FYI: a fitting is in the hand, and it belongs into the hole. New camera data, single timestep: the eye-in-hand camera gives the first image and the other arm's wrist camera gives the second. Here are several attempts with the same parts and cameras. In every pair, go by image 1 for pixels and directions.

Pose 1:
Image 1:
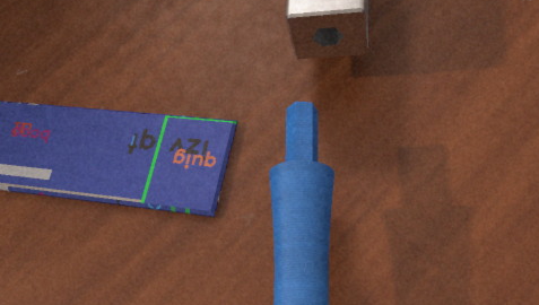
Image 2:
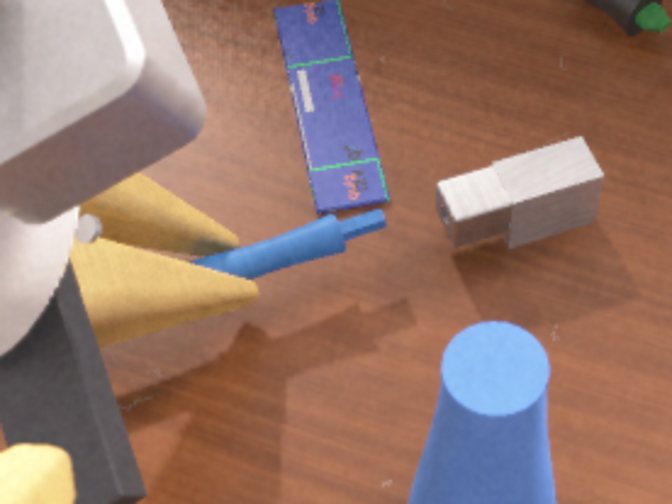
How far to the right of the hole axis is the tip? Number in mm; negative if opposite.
-3.5
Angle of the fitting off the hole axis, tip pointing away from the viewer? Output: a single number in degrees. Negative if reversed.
0
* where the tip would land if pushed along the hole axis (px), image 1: [305, 31]

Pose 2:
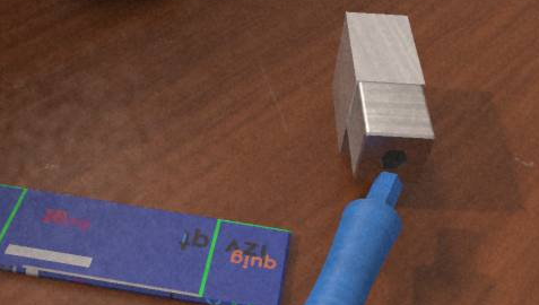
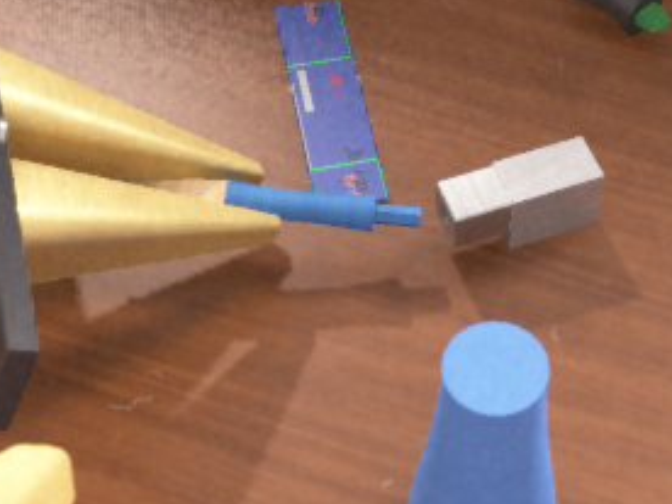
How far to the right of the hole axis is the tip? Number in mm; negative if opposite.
-1.4
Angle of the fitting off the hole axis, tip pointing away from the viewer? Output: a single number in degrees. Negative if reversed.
+14
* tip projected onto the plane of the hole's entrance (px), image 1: [385, 159]

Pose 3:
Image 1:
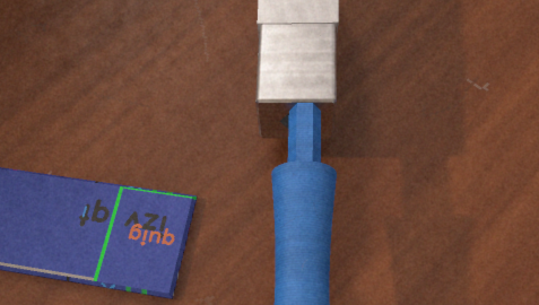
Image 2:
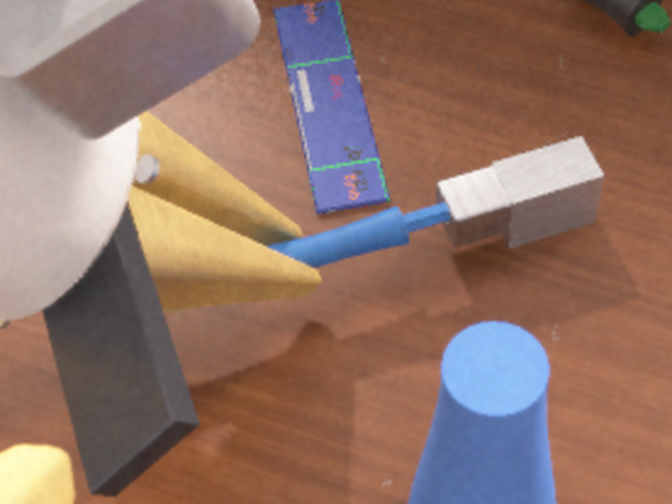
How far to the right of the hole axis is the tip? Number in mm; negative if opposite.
+1.3
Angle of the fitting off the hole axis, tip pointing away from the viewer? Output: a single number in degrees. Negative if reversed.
0
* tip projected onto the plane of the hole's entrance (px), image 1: [305, 109]

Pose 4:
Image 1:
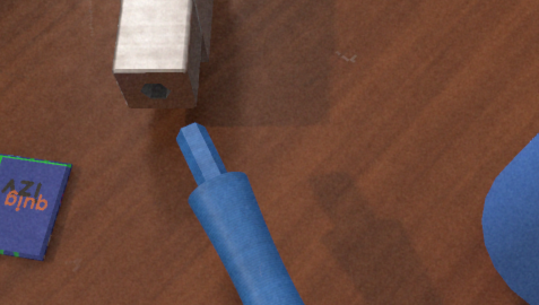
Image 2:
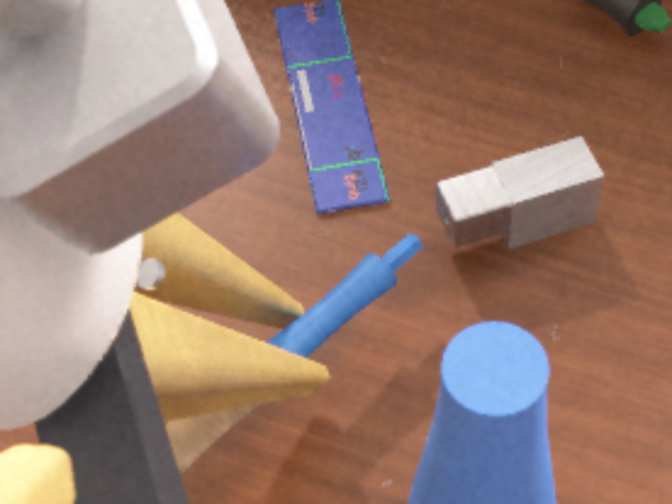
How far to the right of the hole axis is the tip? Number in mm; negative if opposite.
+6.0
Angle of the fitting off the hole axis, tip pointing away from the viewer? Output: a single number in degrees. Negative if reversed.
+8
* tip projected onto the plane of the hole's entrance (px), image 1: [194, 76]

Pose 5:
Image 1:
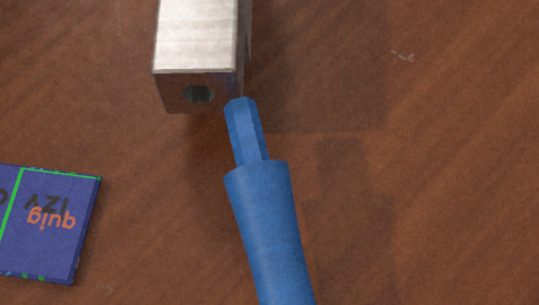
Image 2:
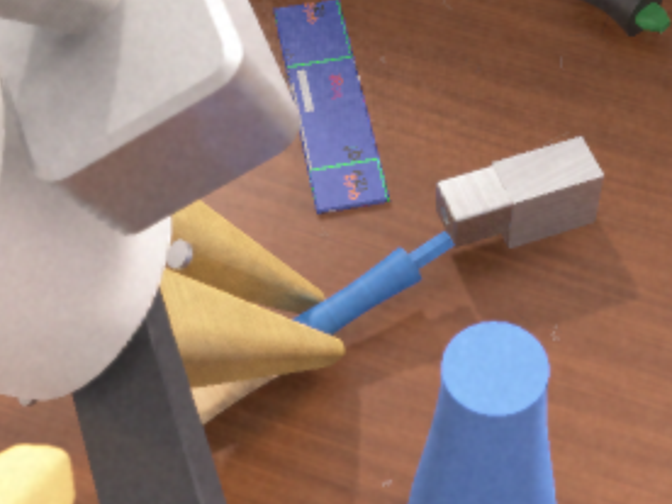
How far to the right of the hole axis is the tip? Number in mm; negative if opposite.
+6.0
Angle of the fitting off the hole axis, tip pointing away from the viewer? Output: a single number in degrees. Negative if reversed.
-5
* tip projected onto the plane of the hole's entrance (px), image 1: [239, 95]
